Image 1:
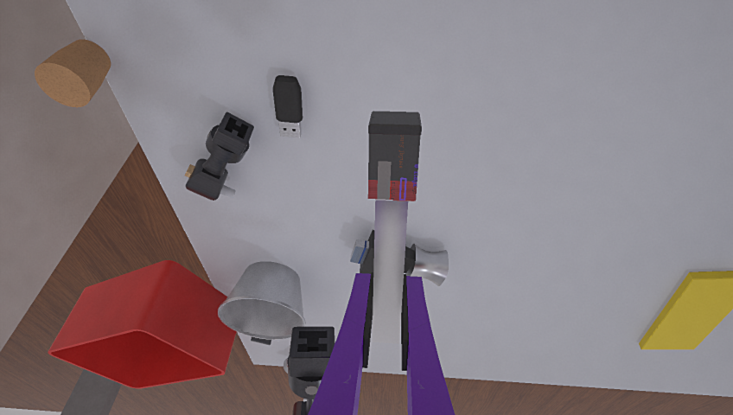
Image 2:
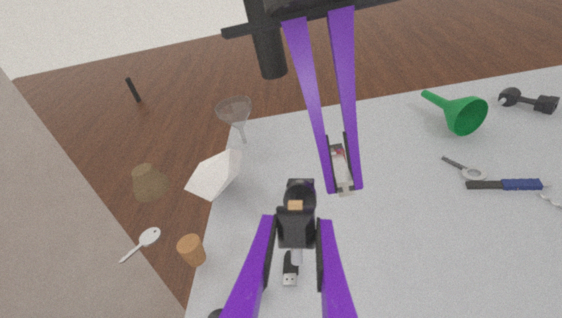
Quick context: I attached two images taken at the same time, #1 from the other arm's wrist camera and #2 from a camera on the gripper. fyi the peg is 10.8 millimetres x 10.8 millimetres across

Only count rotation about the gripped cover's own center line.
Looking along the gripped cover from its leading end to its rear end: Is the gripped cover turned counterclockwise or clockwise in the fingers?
clockwise

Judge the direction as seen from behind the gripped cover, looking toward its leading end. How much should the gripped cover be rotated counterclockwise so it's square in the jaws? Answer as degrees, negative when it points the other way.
-5.4
